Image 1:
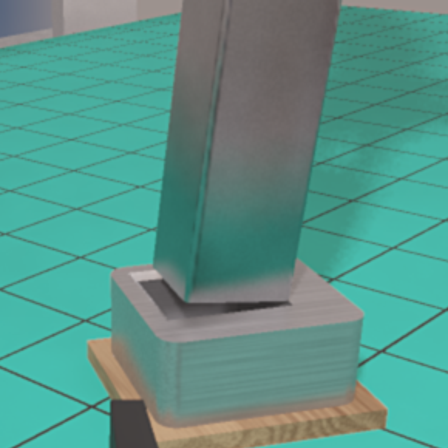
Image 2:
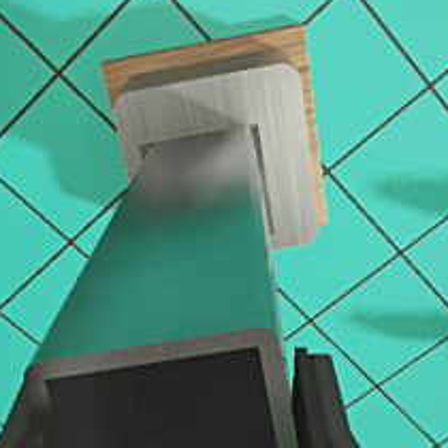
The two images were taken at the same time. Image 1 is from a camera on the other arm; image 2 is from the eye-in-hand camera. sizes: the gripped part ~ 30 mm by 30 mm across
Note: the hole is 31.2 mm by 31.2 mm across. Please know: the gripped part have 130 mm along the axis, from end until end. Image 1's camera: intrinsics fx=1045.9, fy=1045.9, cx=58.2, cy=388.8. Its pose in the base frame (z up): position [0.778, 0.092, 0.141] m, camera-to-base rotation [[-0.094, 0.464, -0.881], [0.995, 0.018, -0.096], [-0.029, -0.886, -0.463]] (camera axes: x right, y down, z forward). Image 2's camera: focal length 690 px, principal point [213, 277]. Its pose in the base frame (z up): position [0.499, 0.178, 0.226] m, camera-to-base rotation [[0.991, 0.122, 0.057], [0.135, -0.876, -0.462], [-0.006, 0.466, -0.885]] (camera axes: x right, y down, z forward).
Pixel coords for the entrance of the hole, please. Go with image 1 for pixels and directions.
[207, 288]

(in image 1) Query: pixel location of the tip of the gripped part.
[218, 281]

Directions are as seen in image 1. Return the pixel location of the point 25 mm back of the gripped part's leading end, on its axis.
[231, 193]

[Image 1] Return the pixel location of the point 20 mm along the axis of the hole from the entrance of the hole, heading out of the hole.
[210, 218]

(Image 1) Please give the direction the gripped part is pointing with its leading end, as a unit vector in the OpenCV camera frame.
[-0.07, 0.90, 0.44]

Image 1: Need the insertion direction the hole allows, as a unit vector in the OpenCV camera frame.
[0.03, 0.89, 0.46]

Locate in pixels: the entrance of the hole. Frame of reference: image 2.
[208, 191]

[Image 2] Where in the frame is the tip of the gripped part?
[209, 184]

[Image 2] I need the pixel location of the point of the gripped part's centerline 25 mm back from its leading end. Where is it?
[206, 207]

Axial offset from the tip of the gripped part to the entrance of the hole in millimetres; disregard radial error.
1.9 mm

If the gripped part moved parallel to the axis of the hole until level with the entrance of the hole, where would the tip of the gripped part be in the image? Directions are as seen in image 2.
[209, 181]

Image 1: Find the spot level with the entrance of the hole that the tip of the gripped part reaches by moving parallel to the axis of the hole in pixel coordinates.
[218, 288]

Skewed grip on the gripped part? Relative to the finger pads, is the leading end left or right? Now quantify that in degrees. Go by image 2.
1° right

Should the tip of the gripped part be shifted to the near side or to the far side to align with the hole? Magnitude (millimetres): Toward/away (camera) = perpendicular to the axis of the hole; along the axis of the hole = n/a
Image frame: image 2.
2.9 mm to the far side

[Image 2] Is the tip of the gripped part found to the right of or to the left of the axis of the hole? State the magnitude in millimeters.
0.2 mm right

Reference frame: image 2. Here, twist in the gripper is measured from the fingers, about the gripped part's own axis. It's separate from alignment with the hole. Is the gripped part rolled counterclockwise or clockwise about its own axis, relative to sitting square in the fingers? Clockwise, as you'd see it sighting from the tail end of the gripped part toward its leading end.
counterclockwise

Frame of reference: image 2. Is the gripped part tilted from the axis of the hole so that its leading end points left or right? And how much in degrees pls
2° right

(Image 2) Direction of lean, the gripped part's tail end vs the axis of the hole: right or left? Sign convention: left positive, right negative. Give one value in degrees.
2

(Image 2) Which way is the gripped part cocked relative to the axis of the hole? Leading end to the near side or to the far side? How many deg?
6° to the far side

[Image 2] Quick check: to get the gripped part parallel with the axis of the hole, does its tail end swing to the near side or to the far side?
far side

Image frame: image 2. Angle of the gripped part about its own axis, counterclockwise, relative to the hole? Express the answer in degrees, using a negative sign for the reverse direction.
1

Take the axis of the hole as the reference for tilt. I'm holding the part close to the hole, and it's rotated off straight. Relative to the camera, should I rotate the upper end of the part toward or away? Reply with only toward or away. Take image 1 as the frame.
toward

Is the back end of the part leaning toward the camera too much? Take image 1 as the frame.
No
